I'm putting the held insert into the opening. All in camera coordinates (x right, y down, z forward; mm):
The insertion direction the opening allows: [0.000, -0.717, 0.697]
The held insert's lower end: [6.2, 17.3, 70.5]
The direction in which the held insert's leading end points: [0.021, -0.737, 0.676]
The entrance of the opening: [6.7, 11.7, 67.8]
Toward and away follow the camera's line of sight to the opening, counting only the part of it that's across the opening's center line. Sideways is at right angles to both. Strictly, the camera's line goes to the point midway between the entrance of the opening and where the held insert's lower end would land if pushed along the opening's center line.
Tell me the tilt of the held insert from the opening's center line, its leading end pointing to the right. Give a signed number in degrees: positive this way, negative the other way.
+1

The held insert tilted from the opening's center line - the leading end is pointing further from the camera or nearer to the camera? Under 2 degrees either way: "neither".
neither

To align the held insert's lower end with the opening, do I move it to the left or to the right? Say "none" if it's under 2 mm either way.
none

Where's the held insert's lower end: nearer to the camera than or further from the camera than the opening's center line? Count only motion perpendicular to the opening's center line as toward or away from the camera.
Further
